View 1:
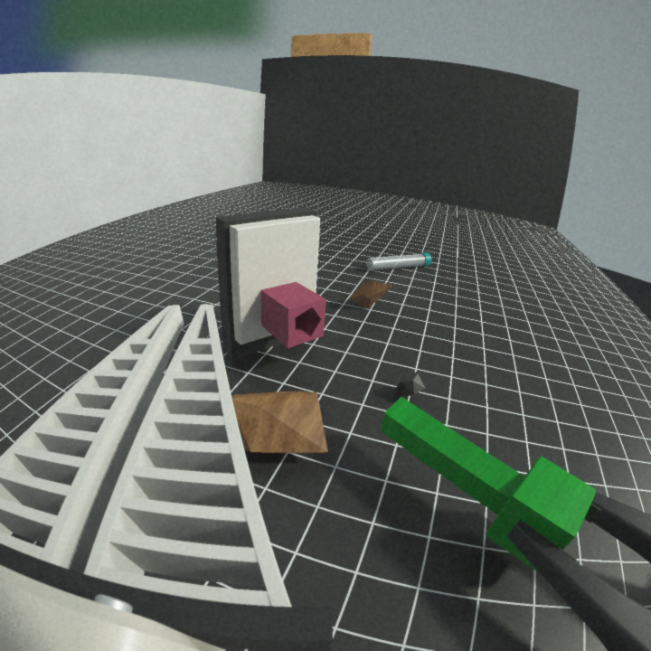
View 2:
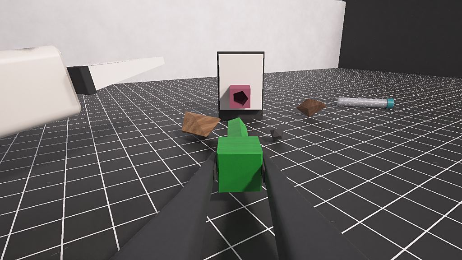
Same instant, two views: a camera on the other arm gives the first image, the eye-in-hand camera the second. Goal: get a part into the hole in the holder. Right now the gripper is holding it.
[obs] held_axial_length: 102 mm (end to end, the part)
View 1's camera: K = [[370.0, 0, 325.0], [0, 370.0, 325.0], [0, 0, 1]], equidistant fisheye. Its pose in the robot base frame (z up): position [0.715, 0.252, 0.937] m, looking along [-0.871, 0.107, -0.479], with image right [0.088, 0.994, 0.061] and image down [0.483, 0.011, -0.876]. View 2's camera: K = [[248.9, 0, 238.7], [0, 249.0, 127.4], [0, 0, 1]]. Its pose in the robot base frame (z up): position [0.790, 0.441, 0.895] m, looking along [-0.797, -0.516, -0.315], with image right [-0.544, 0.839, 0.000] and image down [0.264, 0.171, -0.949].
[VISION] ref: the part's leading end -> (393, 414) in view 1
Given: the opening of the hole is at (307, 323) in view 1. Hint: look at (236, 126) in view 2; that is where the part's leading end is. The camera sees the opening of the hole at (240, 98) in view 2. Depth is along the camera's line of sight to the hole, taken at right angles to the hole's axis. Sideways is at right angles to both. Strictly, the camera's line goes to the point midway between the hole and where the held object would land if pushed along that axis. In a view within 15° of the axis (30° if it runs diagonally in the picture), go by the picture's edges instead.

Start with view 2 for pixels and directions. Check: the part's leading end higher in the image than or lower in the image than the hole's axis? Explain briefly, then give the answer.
Tip at (236, 126), hole at (240, 98)
Gap along the axis ≈ 80.2 mm
Pushed straight in, it lands at (236, 108)
Its miss has a component of 9.4 px toward the bottom of the picture
Scale that way ≈ 0.73 px/mm
Offset = 9.4 / 0.73 = 12.9 mm
So: lower

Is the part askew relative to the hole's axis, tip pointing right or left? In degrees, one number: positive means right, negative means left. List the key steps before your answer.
Tip at (236, 126)
50 mm back along its center line: (237, 144)
If it were straight, that would be at (235, 144)
The difference has a component of 2.1 px right
At about 1.18 px/mm, that's 2.1 / 1.18 = 1.8 mm
Its rear end leans asin(1.8 / 50) = 2° that way, so its tip points left
So: -2

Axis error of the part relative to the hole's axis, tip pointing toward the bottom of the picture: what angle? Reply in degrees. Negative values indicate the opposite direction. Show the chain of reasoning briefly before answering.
Tip at (236, 126)
50 mm back along its center line: (237, 144)
If it were straight, that would be at (235, 144)
The difference has a component of 0.6 px toward the top of the picture
At about 1.1 px/mm, that's 0.6 / 1.1 = 0.5 mm
Its rear end leans asin(0.5 / 50) = 1° that way, so its tip points toward the bottom of the picture
So: 1
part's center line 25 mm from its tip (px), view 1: (433, 441)
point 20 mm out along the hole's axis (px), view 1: (327, 337)
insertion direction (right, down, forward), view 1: [-0.61, -0.41, 0.67]
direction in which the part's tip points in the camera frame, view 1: [-0.64, -0.39, 0.66]
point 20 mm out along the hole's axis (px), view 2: (240, 101)
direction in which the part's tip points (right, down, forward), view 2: [-0.04, -0.30, 0.95]
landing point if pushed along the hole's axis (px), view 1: (300, 343)
